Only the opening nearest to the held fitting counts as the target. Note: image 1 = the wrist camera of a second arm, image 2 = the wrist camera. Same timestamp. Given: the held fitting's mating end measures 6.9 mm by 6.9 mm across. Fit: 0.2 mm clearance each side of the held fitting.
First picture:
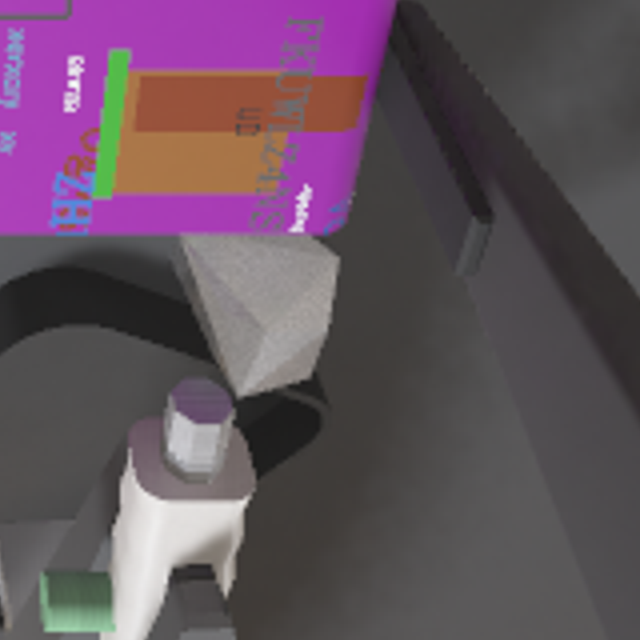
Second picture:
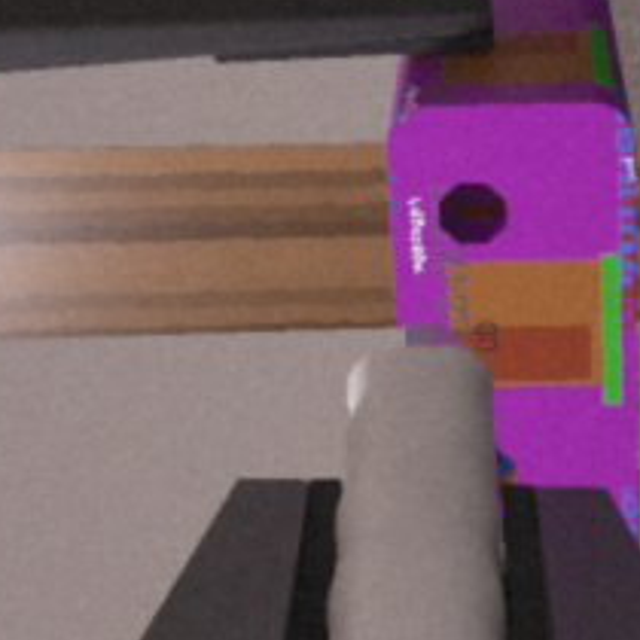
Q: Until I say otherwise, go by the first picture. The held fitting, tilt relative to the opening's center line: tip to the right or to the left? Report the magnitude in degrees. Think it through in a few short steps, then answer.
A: Tip at [202, 401]
30 mm back along its center line: [170, 561]
If it were straight, that would be at [171, 568]
The difference has a component of 2.1 px to the left
At about 8.39 px/mm, that's 2.1 / 8.39 = 0.3 mm
Its tail end leans asin(0.3 / 30) = 1° that way, so its tip points to the right
=> Right, 1 deg
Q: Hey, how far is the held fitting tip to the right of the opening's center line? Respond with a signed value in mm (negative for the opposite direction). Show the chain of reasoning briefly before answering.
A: Tip at [202, 401], opening at [218, 178]
Gap along the axis ≈ 30.1 mm
Pushed straight in, it lands at [237, 202]
Its miss has a component of 23.5 px to the right
Scale that way ≈ 9.75 px/mm
Offset = 23.5 / 9.75 = 2.4 mm
=> 2.4
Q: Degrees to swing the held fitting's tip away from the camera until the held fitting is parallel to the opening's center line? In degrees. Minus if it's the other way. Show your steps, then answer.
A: Tip at [202, 401]
30 mm back along its center line: [170, 561]
If it were straight, that would be at [171, 568]
The difference has a component of 7.1 px further from the camera
At about 6.69 px/mm, that's 7.1 / 6.69 = 1.1 mm
Its tail end leans asin(1.1 / 30) = 2° that way, so its tip points nearer to the camera
=> 2
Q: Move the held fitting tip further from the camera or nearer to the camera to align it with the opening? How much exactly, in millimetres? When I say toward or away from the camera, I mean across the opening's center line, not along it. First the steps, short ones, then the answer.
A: The first picture: tip at [202, 401], opening at [218, 178]
The second picture: tip at [423, 355], opening at [472, 213]
Let g be the gap along the axis, d the offset away from the first picture's camera, and s the offset to the right in the first picture
s ≈ 2.4 mm
In the first picture it looks 25.3 mm out along the axis: 0.77 g - 0.63 d + 0.01 s = 25.3
In the second picture it looks -3.9 mm across the axis (right is positive): 0.92 d - 0.4 s = -3.9
Solving: g = 30.2 mm, d = -3.2 mm
=> Further, 3.2 mm
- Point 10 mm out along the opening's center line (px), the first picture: [206, 247]
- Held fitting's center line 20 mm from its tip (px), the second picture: [421, 492]
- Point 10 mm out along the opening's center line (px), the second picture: [471, 259]
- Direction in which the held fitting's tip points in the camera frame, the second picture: [0.03, -0.32, 0.95]
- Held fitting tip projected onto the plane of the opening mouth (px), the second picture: [436, 204]
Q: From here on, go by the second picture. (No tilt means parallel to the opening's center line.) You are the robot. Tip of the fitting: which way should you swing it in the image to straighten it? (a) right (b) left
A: a
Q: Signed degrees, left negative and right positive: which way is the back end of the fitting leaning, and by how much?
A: +2°
